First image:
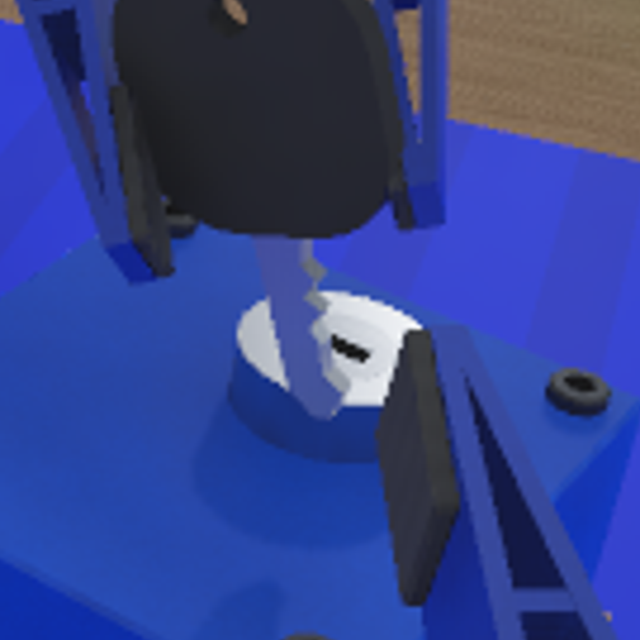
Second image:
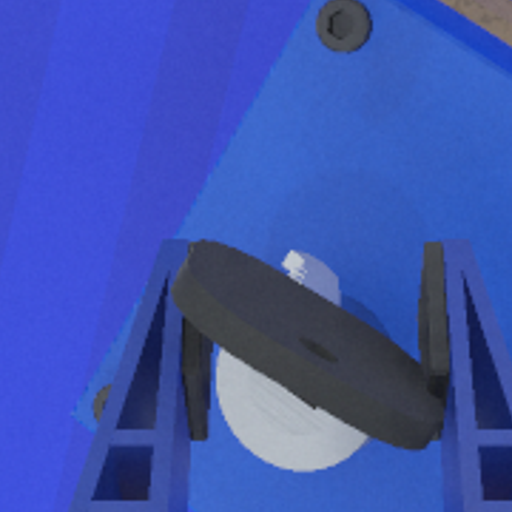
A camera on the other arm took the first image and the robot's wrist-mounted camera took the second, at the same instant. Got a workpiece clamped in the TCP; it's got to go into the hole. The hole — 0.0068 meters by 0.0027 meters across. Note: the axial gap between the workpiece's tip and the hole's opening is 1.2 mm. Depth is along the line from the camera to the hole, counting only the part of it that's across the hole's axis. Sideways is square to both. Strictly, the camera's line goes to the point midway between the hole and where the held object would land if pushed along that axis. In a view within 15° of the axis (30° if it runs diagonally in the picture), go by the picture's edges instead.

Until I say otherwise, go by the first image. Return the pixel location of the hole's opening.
(338, 345)
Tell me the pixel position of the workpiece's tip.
(326, 412)
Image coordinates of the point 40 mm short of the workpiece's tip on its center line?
(236, 14)
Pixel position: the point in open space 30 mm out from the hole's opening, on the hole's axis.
(391, 73)
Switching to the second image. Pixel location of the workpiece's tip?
(310, 265)
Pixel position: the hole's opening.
(297, 383)
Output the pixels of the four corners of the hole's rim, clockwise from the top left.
(279, 356), (326, 391), (314, 410), (267, 375)
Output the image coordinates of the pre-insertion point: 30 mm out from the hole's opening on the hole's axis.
(186, 439)
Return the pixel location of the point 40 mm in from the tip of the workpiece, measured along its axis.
(308, 362)
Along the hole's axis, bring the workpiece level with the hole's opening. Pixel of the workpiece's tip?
(314, 264)
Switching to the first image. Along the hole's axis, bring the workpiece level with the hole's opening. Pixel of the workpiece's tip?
(324, 422)
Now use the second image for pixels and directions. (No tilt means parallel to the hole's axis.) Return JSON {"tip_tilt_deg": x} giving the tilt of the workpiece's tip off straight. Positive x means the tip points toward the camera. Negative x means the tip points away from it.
{"tip_tilt_deg": -16}
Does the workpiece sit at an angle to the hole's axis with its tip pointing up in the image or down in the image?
up
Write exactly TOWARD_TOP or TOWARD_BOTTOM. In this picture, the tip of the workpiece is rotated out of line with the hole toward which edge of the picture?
TOWARD_TOP
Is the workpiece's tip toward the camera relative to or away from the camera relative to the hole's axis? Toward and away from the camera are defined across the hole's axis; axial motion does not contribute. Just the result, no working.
toward
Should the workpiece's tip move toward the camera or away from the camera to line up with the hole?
away
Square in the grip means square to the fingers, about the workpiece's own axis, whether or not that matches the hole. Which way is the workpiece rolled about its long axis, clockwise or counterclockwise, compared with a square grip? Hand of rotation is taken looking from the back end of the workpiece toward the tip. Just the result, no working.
clockwise
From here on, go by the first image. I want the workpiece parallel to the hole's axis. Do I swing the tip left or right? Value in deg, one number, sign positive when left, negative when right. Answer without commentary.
21
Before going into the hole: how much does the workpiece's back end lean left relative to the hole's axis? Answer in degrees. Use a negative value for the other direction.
21
